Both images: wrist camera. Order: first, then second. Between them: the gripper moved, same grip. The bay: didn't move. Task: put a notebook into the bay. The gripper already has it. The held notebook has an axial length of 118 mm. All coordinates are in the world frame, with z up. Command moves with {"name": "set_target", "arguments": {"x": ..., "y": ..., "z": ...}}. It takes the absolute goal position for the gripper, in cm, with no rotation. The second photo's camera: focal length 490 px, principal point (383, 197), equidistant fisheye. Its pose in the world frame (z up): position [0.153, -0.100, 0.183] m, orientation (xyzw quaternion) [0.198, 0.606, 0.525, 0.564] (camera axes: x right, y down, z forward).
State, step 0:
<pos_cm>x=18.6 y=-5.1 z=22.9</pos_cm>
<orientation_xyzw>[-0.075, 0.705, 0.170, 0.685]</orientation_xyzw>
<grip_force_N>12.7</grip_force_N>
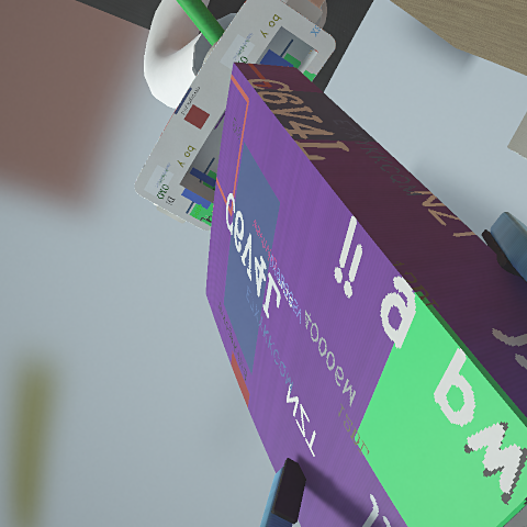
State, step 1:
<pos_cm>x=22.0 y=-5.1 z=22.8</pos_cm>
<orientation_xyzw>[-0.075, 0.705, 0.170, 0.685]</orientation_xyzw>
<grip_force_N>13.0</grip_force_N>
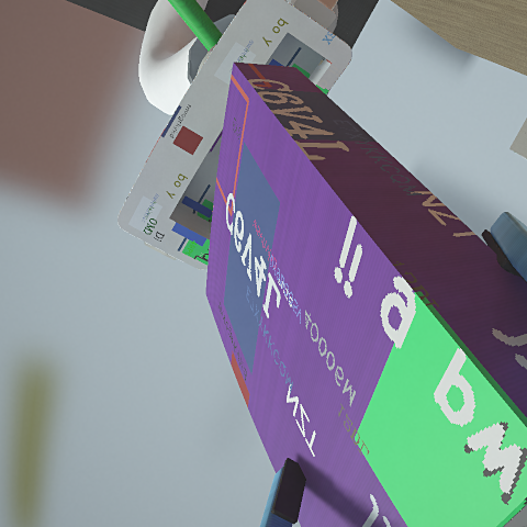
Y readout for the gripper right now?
-5.1
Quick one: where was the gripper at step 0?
x=18.6 y=-5.1 z=22.9
